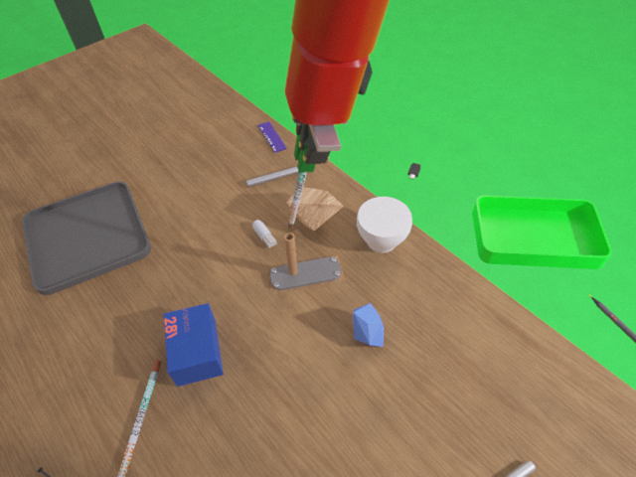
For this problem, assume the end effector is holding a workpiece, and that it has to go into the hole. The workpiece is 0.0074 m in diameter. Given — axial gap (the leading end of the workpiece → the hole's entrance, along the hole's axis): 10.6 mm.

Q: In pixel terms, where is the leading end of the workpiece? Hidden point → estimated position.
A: [289, 229]
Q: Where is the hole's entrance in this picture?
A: [289, 236]
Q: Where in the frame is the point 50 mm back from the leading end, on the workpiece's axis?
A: [296, 199]
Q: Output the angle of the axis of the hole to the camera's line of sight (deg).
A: 33.5°
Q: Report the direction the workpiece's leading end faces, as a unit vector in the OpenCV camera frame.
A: [-0.19, 0.56, 0.81]
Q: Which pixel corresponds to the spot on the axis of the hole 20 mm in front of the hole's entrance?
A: [288, 226]
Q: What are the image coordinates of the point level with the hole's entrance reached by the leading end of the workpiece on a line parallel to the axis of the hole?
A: [289, 235]
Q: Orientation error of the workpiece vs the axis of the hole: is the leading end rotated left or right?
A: Left
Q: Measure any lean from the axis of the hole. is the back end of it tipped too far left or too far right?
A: right
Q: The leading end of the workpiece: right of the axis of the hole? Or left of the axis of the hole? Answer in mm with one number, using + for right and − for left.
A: 1
